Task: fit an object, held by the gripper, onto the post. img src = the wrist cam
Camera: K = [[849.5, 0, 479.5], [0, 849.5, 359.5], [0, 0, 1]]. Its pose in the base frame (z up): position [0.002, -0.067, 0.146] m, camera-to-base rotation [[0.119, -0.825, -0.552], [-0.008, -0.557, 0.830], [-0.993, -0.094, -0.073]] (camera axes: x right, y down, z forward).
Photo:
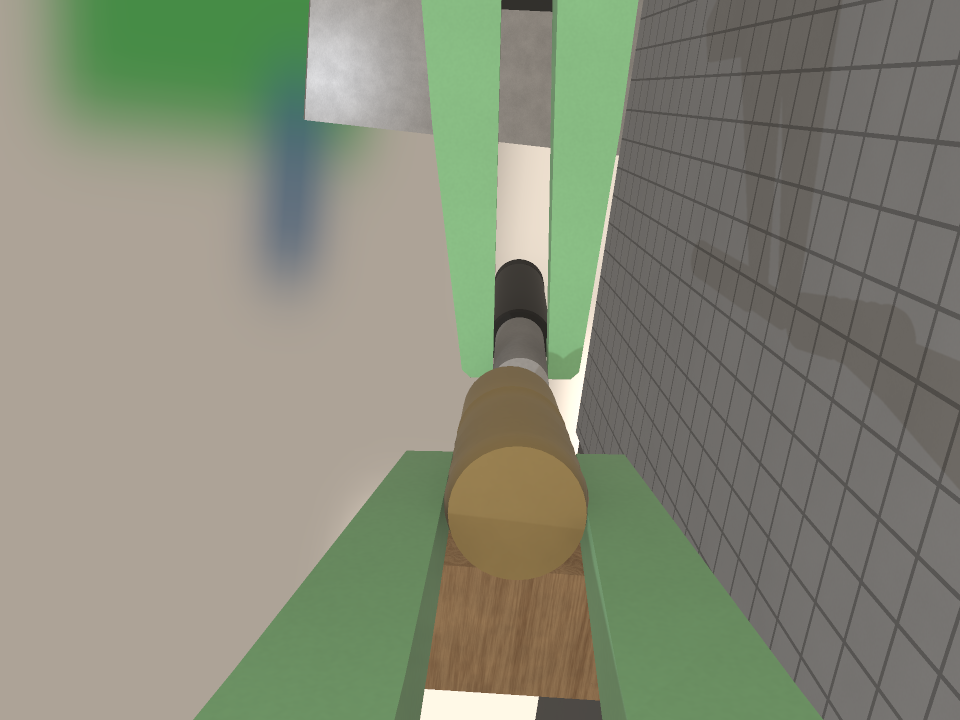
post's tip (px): (520, 385)
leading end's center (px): (509, 412)
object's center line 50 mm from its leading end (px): (515, 483)
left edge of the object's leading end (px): (463, 411)
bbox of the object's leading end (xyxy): [463, 366, 556, 457]
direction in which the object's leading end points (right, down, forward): [0.02, -0.14, 0.99]
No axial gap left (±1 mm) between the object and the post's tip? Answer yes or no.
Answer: no
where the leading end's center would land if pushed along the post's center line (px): (510, 380)
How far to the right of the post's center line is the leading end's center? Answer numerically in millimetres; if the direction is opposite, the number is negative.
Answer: -2
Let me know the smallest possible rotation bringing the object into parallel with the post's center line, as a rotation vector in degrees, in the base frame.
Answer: [0, -1, -8]
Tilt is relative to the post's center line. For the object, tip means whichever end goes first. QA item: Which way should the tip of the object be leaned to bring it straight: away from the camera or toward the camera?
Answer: The tip should be leaned 8° toward the camera.
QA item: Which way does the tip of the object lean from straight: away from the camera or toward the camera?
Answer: The tip leans 8° away from the camera.
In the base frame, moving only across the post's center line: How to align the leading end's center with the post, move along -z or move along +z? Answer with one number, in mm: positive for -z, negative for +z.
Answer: 2
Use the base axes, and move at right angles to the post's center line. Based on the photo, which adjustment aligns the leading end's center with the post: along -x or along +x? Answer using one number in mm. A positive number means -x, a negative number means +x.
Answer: 1
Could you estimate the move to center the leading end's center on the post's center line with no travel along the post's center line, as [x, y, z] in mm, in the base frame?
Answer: [-0.7, -0.4, -2.2]
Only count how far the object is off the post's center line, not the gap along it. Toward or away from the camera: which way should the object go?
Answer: Away from the camera
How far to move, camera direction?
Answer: 1 mm away from the camera.
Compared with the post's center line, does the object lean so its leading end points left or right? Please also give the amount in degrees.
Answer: left, 1 degree
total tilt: 8 degrees
